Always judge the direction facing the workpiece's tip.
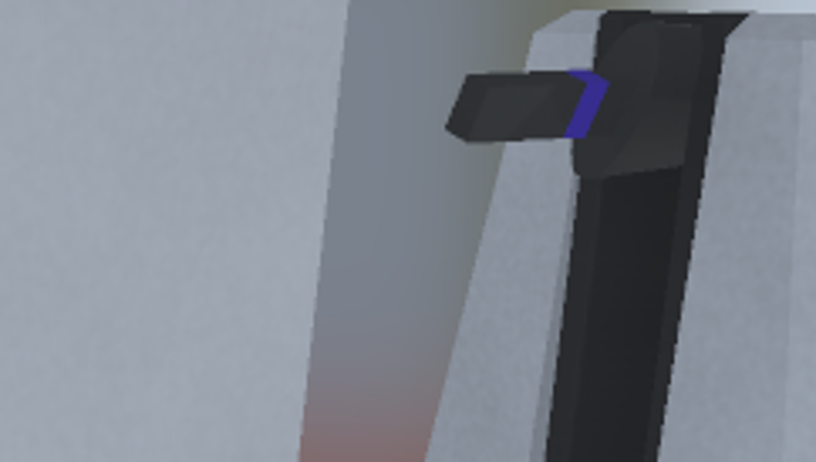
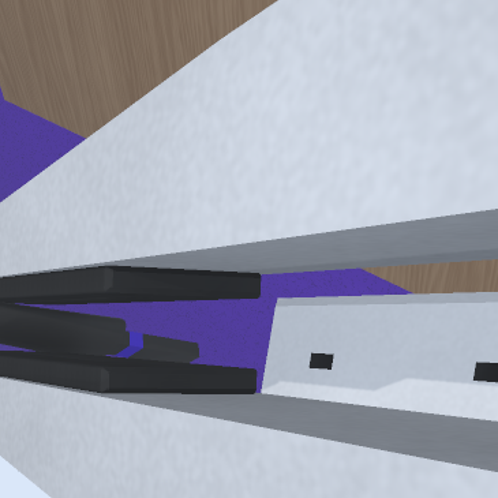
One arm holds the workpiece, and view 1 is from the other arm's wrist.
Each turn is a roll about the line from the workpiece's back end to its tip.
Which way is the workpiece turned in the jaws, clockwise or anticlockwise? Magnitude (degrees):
Clockwise, 22°
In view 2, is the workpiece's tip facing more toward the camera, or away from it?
Away
